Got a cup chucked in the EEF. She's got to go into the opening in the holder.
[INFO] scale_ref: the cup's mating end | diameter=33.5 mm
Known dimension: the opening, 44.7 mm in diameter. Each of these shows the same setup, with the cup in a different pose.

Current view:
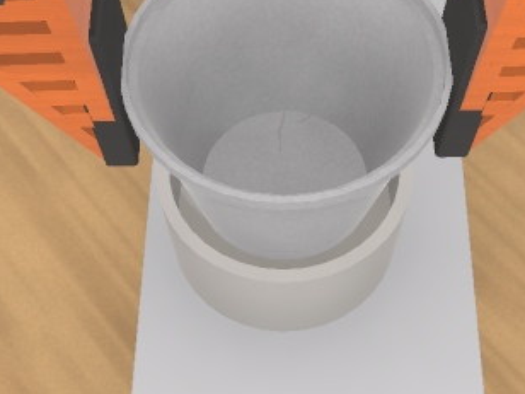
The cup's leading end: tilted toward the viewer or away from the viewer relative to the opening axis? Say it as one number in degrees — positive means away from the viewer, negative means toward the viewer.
0
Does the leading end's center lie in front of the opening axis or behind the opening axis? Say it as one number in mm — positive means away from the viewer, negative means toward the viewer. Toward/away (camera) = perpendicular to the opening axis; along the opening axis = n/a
-3.8

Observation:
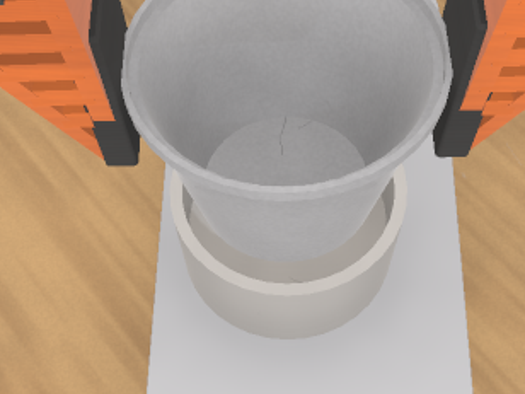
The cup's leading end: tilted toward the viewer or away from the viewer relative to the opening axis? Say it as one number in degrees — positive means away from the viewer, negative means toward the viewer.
-3
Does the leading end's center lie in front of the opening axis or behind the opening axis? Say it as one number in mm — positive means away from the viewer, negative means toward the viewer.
-7.3

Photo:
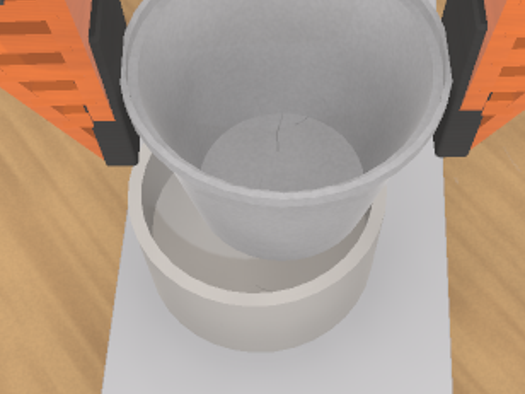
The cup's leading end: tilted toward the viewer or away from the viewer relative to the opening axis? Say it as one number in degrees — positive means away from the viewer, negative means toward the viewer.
-1
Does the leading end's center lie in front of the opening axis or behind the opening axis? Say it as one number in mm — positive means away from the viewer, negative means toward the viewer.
0.3

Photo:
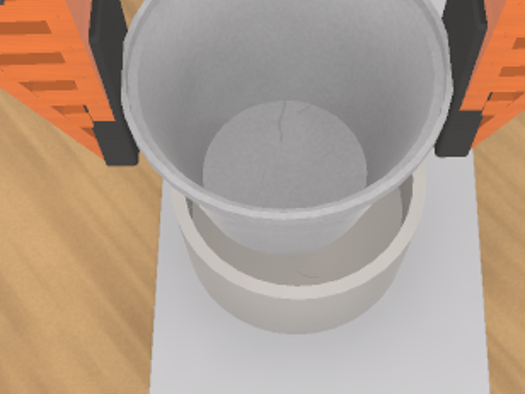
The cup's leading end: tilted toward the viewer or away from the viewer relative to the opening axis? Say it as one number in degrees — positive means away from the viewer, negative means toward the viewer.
0
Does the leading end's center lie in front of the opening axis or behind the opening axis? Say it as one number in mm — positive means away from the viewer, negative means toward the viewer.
-0.4

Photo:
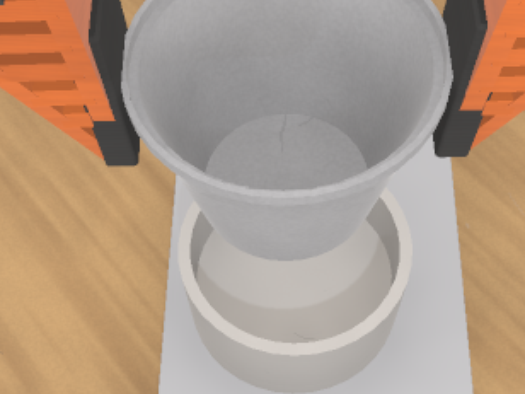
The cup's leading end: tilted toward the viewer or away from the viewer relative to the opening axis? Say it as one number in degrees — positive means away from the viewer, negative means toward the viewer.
0
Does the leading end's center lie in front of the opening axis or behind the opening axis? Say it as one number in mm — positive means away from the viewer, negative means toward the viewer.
3.0

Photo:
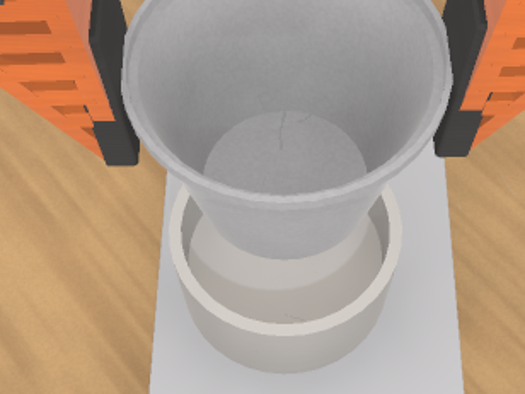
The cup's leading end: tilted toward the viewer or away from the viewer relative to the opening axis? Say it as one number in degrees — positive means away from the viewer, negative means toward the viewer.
0
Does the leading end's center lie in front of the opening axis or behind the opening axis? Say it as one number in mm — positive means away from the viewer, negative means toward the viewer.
0.0

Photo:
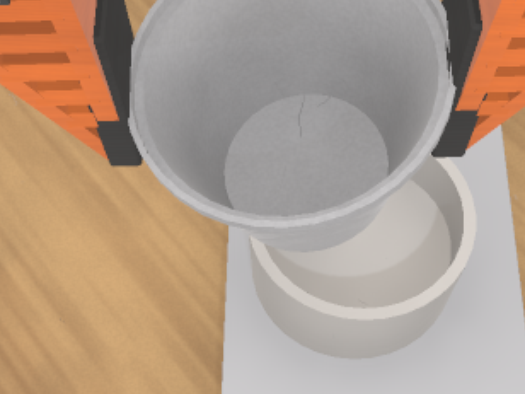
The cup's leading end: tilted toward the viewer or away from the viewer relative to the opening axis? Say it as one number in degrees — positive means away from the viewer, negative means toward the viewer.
8
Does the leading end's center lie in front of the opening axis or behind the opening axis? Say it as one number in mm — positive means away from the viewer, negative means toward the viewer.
-3.8

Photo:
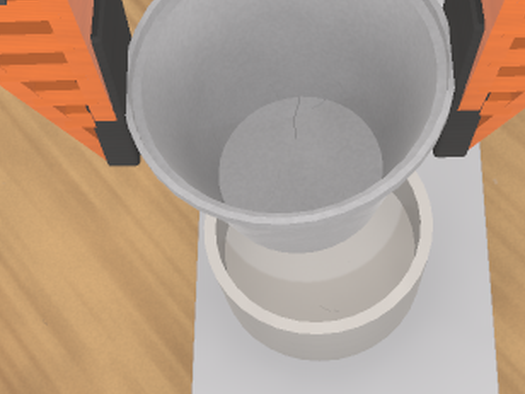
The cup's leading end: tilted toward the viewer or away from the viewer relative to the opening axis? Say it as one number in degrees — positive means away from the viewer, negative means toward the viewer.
1
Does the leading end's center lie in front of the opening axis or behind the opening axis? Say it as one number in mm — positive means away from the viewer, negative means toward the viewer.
2.1
